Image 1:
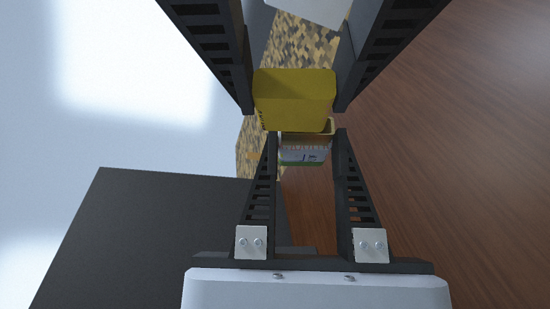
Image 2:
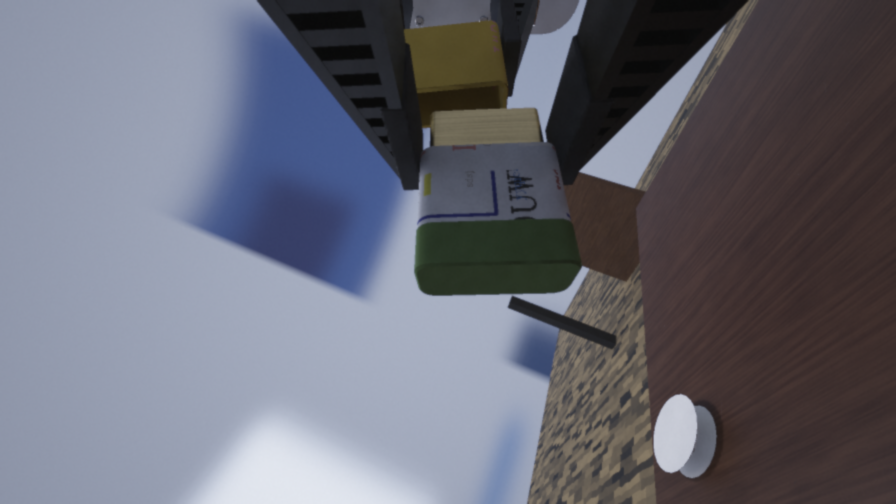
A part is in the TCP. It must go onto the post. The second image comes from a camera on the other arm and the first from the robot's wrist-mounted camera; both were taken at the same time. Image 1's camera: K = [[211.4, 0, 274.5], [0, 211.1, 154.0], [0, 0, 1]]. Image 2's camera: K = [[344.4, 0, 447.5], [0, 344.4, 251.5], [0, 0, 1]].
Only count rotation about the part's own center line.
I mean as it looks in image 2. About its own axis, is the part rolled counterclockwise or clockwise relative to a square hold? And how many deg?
Counterclockwise, 5°
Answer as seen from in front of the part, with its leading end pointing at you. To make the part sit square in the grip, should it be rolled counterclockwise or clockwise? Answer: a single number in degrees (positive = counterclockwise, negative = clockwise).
-5
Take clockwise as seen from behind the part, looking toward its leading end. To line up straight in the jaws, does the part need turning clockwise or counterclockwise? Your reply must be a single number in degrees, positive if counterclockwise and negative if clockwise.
5
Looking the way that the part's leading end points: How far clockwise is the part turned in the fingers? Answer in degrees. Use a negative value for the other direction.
5
